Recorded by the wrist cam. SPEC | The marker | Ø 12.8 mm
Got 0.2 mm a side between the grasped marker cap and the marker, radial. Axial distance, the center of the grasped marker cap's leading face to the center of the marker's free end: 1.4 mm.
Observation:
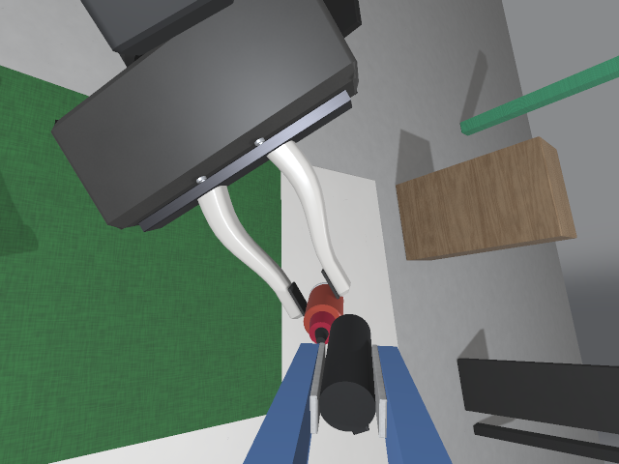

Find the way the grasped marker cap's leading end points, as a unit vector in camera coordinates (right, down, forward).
[0.13, -0.21, 0.97]

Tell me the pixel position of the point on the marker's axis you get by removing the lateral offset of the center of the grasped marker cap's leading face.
(320, 342)

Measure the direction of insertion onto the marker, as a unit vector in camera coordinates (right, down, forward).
[0.10, -0.25, 0.96]

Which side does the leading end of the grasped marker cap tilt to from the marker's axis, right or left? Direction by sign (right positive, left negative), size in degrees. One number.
2

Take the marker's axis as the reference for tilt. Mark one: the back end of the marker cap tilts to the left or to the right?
left

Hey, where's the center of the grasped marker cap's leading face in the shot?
(350, 332)

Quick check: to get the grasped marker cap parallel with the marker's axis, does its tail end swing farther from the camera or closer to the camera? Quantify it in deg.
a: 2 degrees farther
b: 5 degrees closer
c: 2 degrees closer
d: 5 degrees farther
a

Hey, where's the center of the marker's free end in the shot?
(320, 341)

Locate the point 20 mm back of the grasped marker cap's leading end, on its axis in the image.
(349, 358)

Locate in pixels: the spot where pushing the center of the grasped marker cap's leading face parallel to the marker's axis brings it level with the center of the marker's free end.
(350, 330)

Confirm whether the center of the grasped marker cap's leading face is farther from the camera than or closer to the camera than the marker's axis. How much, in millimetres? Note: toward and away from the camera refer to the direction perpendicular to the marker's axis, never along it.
6.3 mm closer

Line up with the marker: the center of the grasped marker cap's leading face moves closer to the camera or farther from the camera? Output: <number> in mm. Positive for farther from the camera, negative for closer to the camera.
6.3
